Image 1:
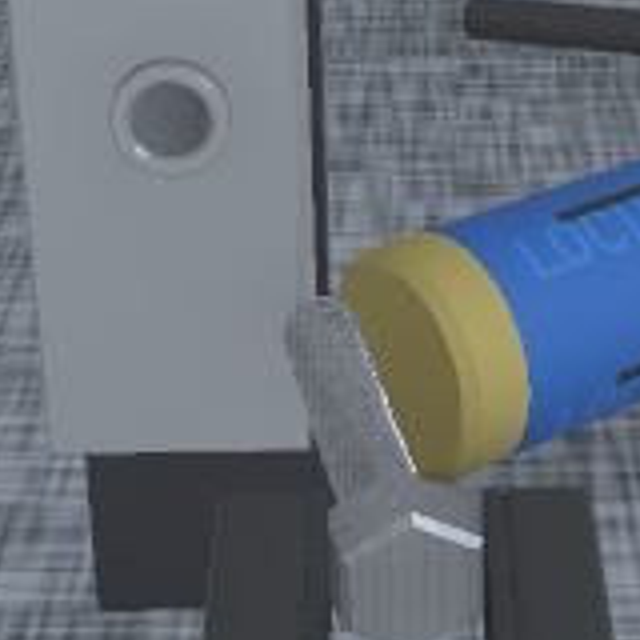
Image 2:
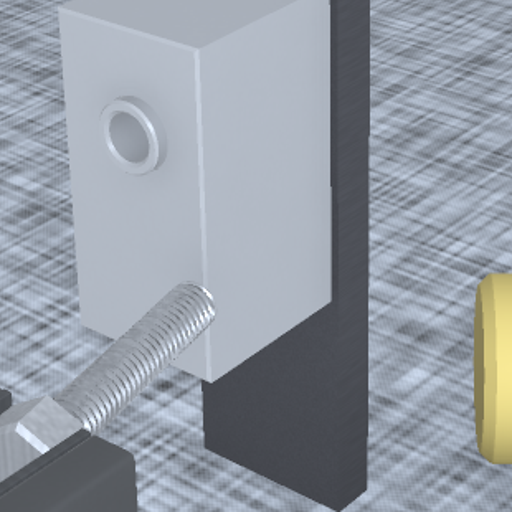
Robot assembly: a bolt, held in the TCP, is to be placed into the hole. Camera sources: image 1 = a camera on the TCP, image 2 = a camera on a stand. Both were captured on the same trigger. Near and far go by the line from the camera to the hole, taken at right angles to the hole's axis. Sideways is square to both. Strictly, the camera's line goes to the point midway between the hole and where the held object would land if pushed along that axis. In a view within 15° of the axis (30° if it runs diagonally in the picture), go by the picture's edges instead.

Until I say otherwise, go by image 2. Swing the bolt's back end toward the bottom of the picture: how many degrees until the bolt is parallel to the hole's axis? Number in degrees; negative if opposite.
-7
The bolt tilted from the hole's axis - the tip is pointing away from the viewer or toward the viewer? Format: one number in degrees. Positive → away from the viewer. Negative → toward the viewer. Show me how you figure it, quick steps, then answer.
If it were straight, the bolt would be seen about 50° from end-on
It's seen about 42° from end-on
Its back end leans 50 - 42 = 8° toward the viewer, so its tip points away from the viewer
Final answer: 8
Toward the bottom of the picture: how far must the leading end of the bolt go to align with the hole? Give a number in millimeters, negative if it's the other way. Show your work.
Tip at (195, 303), hole at (126, 139)
Gap along the axis ≈ 2.1 mm
Pushed straight in, it lands at (204, 297)
Its miss has a component of 175.9 px toward the bottom of the picture
Scale that way ≈ 6.59 px/mm
Offset = 175.9 / 6.59 = 26.7 mm
Final answer: -26.7
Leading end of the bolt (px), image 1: (318, 328)
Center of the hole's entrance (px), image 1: (168, 123)
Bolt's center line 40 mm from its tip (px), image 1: (396, 540)
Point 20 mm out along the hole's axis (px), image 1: (149, 207)
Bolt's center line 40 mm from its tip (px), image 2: (50, 440)
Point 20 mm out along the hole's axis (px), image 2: (33, 187)
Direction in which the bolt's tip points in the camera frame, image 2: [0.51, -0.38, 0.77]
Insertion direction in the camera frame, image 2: [0.67, -0.34, 0.66]
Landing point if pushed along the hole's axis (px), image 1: (319, 318)
